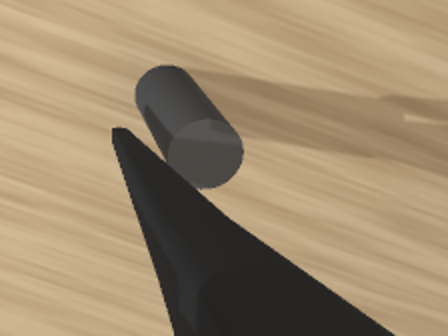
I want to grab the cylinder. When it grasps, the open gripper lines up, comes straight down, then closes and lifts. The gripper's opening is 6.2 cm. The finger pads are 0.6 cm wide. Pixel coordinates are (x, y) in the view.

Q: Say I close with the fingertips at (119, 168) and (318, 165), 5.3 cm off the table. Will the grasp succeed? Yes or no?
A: No
